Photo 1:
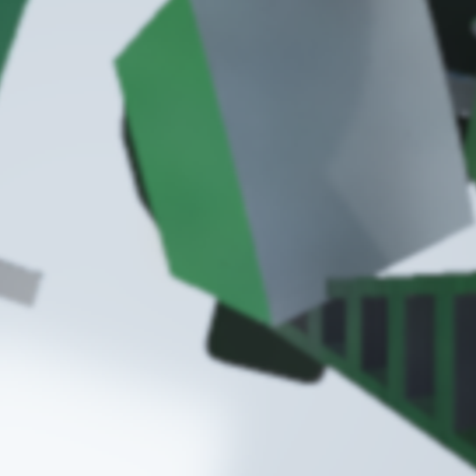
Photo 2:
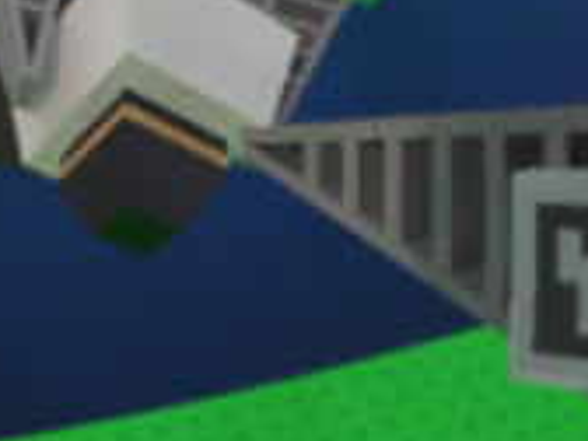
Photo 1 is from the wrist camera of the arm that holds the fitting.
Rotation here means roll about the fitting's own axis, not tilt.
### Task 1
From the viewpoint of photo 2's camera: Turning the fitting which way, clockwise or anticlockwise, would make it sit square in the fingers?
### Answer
anticlockwise

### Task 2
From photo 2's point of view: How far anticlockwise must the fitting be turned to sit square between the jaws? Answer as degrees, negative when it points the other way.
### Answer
18

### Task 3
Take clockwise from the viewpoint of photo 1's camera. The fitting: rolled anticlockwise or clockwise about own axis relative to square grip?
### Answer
anticlockwise

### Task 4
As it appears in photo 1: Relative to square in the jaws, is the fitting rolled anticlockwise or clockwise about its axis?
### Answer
anticlockwise

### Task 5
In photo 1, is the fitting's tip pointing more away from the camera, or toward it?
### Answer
away
